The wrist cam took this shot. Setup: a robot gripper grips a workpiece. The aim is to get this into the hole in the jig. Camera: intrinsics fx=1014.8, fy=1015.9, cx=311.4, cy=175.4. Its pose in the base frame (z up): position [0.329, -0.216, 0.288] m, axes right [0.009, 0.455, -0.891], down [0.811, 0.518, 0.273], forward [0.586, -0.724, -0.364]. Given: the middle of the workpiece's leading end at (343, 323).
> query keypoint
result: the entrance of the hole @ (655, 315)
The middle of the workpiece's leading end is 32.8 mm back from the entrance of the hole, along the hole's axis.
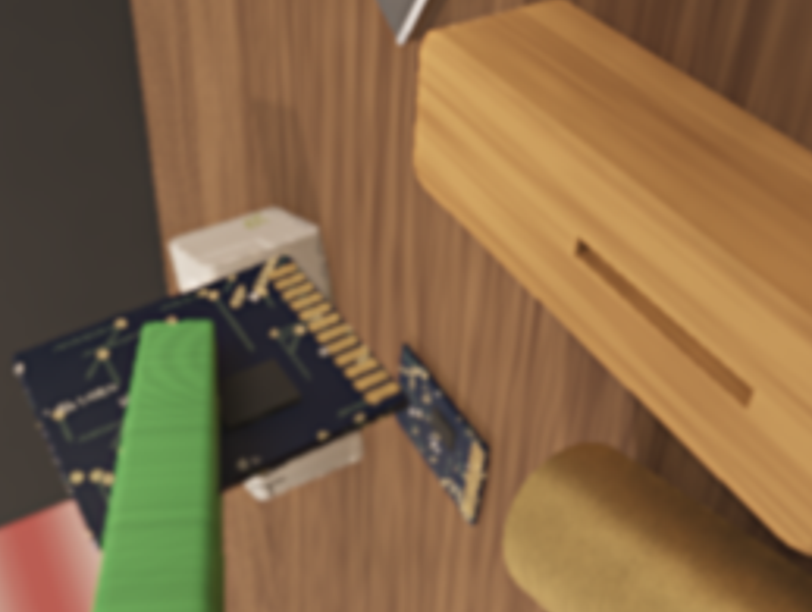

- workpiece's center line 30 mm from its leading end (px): (87, 429)
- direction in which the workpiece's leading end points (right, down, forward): [0.87, -0.30, 0.38]
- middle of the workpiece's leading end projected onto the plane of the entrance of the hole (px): (576, 237)
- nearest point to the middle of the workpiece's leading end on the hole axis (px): (410, 419)
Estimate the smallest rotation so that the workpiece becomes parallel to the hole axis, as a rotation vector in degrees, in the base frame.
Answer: [2, -1, 0]
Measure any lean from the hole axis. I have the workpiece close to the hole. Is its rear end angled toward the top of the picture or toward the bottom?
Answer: Bottom
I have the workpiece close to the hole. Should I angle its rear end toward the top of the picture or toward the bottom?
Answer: Top
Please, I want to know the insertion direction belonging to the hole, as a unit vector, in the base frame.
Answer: [0.00, 0.00, -1.00]
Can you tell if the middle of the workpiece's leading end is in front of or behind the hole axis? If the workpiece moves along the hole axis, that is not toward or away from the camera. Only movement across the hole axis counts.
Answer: behind
